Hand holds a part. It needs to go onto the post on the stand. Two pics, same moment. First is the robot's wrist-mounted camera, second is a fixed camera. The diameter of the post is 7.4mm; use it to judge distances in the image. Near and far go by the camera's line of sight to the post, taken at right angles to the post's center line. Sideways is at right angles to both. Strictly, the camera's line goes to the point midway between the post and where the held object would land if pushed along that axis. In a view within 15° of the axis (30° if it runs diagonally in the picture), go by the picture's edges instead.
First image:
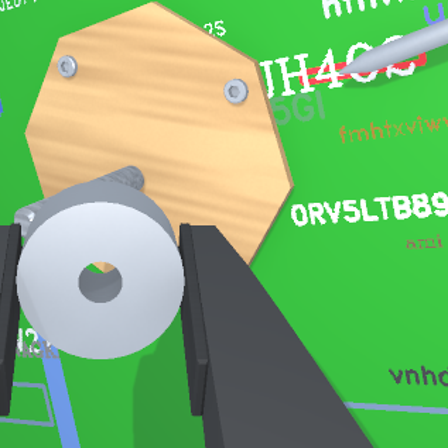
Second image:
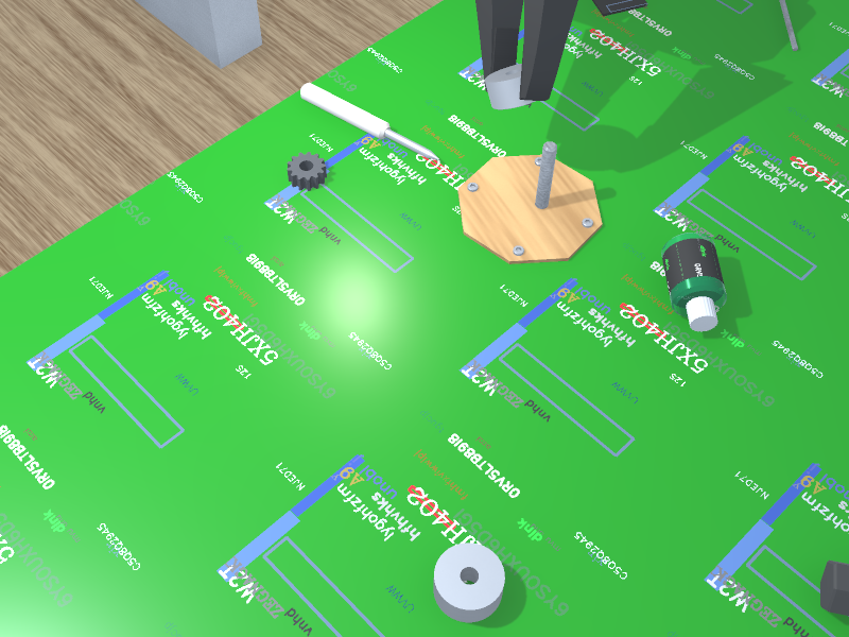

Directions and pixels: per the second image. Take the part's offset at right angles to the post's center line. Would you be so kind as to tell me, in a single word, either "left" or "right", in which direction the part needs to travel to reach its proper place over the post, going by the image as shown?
right

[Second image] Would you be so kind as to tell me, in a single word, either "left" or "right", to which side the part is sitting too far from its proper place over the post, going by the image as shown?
left

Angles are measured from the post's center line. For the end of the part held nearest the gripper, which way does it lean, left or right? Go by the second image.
left

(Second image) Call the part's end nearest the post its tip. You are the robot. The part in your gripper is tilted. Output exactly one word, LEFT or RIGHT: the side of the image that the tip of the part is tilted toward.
RIGHT

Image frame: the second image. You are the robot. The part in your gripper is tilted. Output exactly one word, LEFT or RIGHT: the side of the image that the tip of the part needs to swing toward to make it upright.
LEFT

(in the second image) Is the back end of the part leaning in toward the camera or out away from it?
away

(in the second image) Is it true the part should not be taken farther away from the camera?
Yes

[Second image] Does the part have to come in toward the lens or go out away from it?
in
